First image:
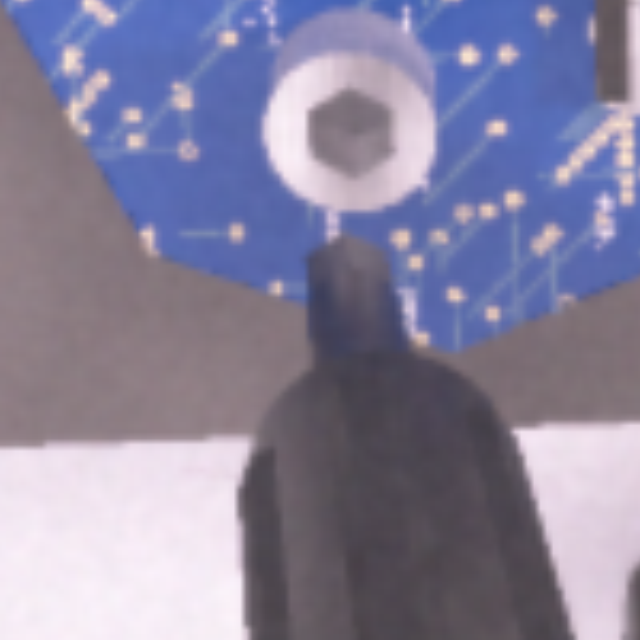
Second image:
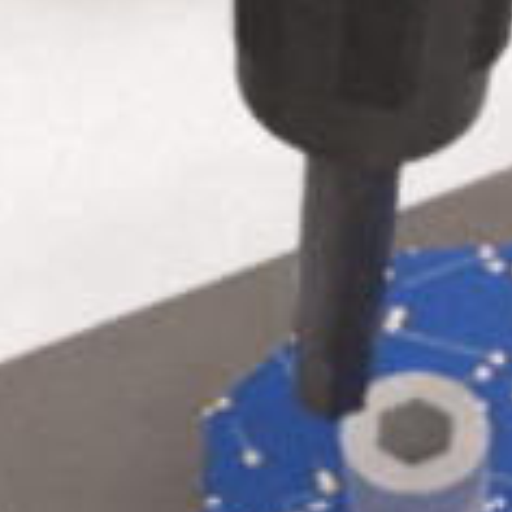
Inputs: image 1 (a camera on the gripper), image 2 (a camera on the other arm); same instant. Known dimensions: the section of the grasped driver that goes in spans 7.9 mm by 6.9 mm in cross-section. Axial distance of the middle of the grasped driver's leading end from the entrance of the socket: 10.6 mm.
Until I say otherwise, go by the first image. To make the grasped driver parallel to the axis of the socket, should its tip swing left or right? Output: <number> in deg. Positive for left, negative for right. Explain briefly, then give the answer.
Tip at [347, 273]
50 mm back along its center line: [390, 523]
If it were straight, that would be at [329, 584]
The difference has a component of 57.3 px right
At about 14.47 px/mm, that's 57.3 / 14.47 = 4.0 mm
Its back end leans asin(4.0 / 50) = 5° that way, so its tip points left
=> -5
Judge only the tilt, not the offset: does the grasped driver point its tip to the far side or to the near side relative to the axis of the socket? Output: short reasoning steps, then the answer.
If it were straight, the grasped driver would be seen about 26° from end-on
It's seen about 20° from end-on
Its back end leans 26 - 20 = 6° to the near side, so its tip points to the far side
=> Far side
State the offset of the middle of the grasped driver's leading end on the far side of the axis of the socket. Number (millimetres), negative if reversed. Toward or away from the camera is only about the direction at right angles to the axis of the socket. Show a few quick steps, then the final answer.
The first image: tip at [347, 273], socket at [350, 133]
The second image: tip at [330, 391], socket at [414, 431]
Let g be the gap along the axis, d the offset away from the first image's camera, and s the offset to the right in the first image
s ≈ 0.4 mm
In the first image it looks 11.6 mm out along the axis: 0.39 g + 0.92 d = 11.6
In the second image it looks 4.1 mm out along the axis: 0.59 g - 0.23 d - 0.77 s = 4.1
Solving: g = 10.6 mm, d = 8.1 mm
=> 8.1
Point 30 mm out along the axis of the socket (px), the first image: [341, 286]
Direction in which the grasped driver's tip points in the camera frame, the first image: [-0.17, -0.48, 0.86]
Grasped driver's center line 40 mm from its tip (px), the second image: [360, 85]
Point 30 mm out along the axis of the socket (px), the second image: [406, 223]
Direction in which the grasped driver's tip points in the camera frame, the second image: [-0.09, 0.52, 0.85]
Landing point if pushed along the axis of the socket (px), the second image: [337, 457]
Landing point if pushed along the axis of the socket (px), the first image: [350, 221]
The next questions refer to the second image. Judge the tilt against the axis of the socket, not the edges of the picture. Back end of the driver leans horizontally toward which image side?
Right
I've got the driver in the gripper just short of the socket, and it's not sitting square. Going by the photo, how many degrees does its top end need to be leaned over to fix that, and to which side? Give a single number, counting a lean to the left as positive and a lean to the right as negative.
7°
